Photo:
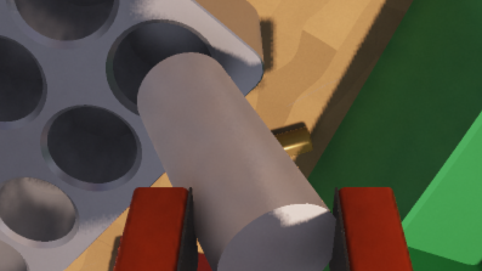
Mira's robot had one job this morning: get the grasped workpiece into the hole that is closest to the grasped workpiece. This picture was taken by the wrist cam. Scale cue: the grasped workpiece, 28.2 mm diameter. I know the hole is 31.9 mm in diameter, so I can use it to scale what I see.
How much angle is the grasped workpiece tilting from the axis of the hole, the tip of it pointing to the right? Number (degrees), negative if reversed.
-20

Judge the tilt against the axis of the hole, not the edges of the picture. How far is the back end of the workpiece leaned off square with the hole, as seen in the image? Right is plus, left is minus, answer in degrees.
20°
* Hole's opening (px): (162, 72)
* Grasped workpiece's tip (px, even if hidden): (182, 94)
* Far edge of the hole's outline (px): (155, 115)
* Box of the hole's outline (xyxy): [111, 25, 213, 115]
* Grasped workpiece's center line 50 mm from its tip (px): (245, 198)
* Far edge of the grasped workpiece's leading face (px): (177, 130)
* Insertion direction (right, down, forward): [-0.05, -0.59, 0.80]
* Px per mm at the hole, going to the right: 3.2
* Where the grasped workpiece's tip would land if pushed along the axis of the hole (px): (185, 76)
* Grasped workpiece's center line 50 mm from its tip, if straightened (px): (169, 204)
